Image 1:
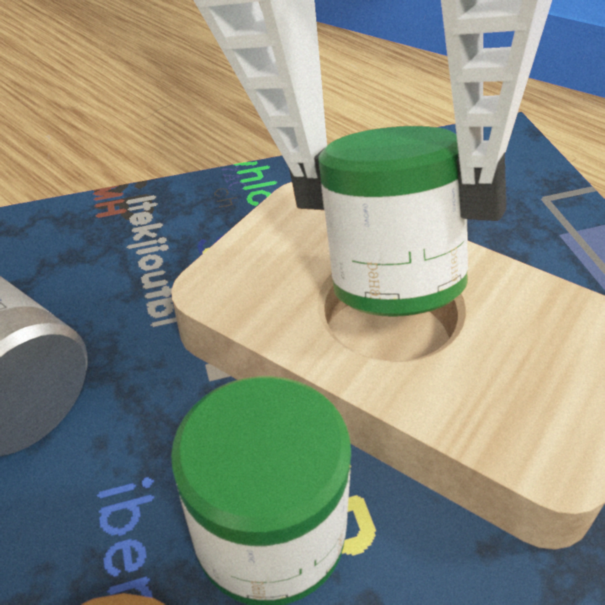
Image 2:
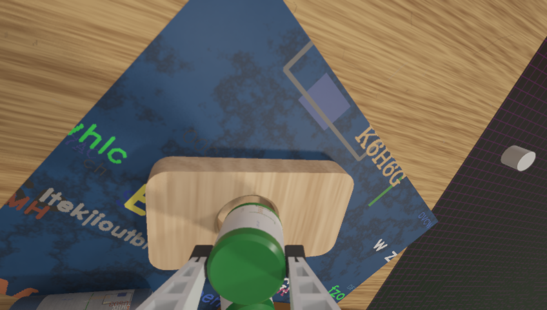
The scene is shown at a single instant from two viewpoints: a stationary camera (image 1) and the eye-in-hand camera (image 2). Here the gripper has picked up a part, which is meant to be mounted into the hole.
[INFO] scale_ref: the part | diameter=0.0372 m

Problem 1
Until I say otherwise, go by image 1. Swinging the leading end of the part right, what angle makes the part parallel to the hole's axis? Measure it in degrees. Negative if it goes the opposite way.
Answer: -10

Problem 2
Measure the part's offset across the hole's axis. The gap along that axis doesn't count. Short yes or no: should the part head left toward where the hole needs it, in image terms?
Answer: Yes

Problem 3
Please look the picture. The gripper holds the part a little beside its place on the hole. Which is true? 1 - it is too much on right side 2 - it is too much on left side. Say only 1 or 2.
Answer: 1

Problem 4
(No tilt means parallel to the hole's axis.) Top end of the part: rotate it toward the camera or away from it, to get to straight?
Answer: Toward
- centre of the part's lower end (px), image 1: (400, 288)
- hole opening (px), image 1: (391, 304)
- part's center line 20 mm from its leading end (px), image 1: (395, 221)
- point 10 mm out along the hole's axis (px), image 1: (393, 279)
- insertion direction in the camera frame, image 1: [0.01, 0.69, 0.72]
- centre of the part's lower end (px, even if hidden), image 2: (252, 229)
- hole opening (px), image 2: (247, 222)
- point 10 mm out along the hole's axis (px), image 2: (250, 233)
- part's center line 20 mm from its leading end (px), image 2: (250, 247)
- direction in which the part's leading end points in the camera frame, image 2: [0.00, -0.19, 0.98]
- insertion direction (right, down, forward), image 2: [-0.25, -0.42, 0.87]
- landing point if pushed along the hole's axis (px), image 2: (250, 221)
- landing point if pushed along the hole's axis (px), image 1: (398, 305)
